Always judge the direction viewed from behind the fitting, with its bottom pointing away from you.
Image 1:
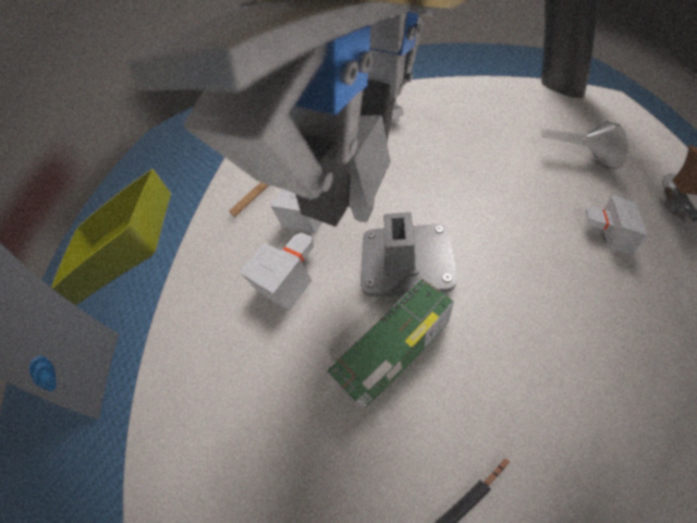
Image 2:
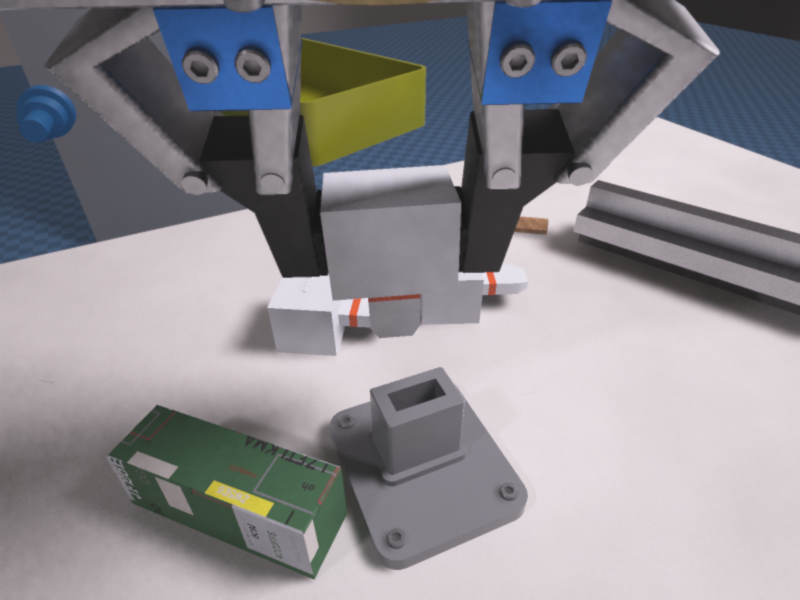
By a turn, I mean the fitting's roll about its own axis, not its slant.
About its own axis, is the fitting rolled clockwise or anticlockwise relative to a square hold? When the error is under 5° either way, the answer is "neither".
neither
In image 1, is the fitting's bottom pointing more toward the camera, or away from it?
Away
